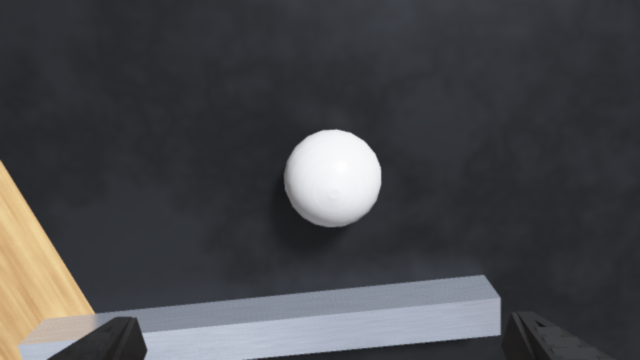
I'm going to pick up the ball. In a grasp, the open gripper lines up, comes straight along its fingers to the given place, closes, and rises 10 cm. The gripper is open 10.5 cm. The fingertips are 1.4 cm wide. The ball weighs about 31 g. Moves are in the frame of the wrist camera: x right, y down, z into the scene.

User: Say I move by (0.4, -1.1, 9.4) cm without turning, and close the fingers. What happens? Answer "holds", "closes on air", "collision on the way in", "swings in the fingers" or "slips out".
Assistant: closes on air

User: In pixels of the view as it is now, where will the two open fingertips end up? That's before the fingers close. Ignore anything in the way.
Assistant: (225, 246) and (434, 243)

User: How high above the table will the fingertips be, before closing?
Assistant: 2.2 cm

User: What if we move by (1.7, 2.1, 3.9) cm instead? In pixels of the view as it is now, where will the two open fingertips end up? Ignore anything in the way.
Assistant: (228, 353) and (505, 350)

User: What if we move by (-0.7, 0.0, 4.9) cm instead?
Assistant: (174, 291) and (436, 287)

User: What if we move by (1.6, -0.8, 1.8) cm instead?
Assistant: (214, 292) and (532, 287)

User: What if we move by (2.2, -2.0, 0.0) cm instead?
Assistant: (217, 264) and (580, 259)

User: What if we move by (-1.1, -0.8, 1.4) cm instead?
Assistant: (125, 294) and (452, 290)
